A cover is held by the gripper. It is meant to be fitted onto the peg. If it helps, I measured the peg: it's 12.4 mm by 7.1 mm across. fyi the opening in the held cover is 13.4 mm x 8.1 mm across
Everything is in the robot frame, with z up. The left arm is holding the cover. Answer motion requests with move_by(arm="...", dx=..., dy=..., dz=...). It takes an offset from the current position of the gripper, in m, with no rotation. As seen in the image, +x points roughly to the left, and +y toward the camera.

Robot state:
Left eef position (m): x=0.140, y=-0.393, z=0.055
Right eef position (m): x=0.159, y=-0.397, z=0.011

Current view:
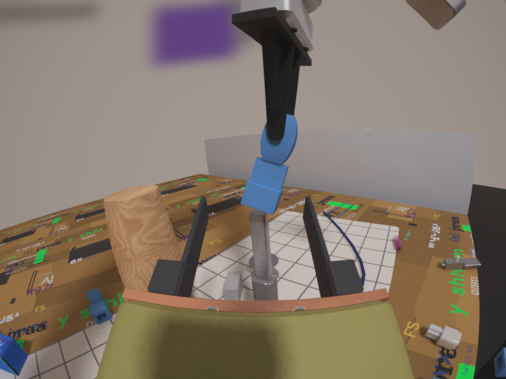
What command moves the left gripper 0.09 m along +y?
move_by(arm="left", dx=0.000, dy=0.090, dz=0.000)
